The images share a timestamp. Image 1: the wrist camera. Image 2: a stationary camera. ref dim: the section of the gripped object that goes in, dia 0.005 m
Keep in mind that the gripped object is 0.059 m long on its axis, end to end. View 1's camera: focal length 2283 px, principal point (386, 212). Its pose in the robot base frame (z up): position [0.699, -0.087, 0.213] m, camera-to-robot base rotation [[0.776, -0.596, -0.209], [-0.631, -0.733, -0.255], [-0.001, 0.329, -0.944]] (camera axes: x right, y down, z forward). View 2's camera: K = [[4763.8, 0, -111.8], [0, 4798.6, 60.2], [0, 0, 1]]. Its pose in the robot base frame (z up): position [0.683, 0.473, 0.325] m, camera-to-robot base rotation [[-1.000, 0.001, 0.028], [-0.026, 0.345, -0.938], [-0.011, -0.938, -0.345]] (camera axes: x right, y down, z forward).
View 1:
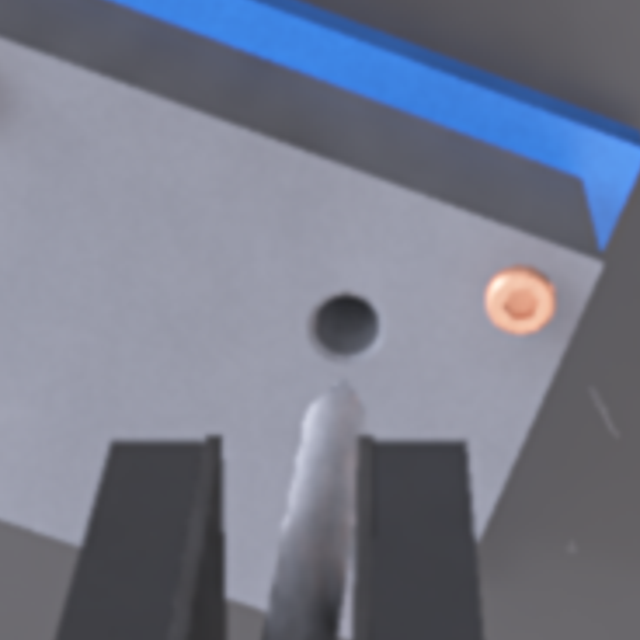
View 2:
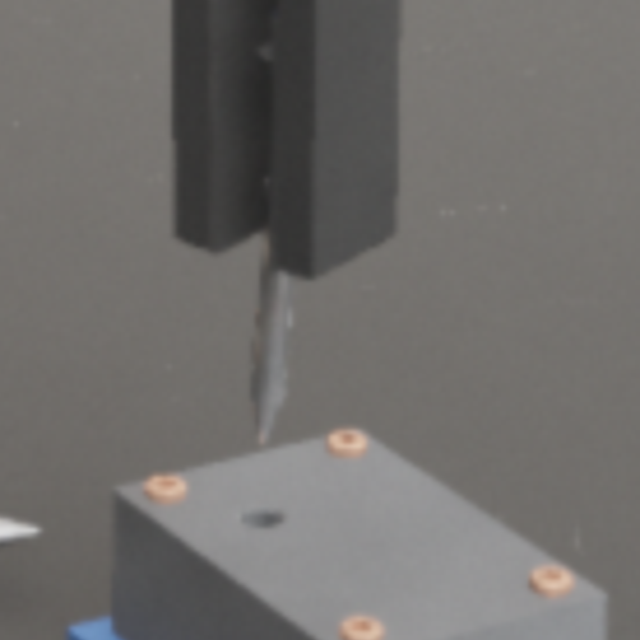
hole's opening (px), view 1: (346, 327)
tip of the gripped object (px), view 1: (344, 382)
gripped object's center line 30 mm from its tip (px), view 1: (312, 567)
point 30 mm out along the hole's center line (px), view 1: (339, 480)
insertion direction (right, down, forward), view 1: [0.00, -0.33, 0.94]
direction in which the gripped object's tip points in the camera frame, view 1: [0.06, -0.36, 0.93]
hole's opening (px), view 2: (260, 516)
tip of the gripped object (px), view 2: (262, 442)
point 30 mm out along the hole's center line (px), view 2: (264, 321)
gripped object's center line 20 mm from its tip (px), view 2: (274, 312)
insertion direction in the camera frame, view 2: [0.01, 0.94, 0.35]
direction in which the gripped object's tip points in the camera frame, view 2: [-0.05, 0.93, 0.36]
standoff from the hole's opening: 11.5 mm
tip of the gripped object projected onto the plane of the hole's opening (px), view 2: (261, 516)
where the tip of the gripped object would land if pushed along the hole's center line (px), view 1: (346, 329)
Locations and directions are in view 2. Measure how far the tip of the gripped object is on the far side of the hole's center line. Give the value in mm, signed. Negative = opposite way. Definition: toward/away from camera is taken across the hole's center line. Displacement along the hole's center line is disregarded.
+0.1
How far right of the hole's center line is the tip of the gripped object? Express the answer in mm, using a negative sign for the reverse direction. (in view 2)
+0.1
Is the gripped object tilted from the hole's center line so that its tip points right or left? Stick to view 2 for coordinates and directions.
left
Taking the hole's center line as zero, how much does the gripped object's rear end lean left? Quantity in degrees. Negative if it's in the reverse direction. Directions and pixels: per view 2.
-4
